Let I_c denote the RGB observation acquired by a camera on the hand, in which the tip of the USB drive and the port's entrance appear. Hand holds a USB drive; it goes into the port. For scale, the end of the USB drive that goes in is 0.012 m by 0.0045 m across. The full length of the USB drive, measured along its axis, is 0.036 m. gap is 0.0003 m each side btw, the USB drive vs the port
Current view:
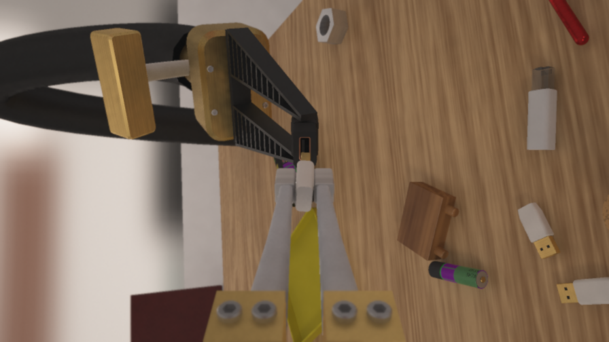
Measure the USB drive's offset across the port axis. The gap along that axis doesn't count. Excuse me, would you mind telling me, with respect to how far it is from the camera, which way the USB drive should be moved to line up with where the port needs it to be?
Nearer the camera
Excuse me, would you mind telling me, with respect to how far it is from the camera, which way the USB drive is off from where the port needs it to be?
Too far from the camera
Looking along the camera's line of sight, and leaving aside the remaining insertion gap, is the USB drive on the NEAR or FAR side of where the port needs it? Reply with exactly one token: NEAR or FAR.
FAR
